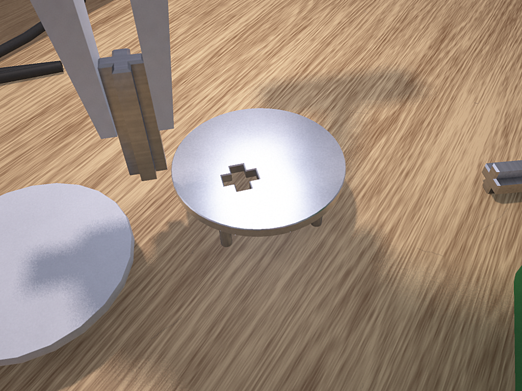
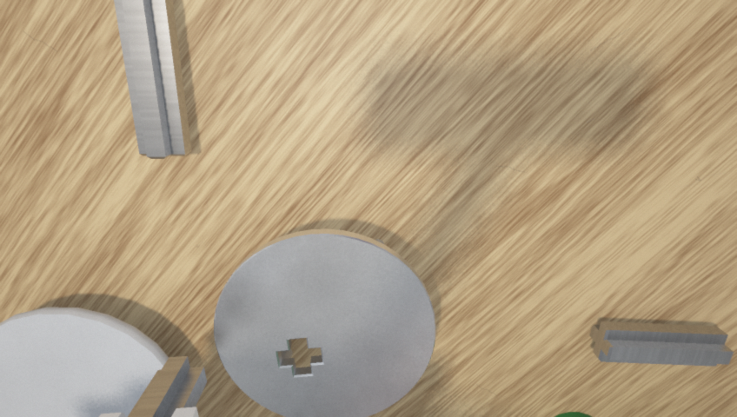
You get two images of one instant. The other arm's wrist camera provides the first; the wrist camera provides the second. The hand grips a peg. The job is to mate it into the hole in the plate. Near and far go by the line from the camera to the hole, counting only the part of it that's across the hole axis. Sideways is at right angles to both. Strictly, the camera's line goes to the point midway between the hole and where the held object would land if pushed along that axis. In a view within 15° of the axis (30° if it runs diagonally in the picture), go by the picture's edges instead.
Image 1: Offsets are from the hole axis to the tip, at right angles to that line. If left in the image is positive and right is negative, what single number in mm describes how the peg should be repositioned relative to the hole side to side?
-35.8 mm
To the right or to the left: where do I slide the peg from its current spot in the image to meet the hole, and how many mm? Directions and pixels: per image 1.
To the right, 35.8 mm
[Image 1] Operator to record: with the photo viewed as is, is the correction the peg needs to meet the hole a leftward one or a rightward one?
Rightward
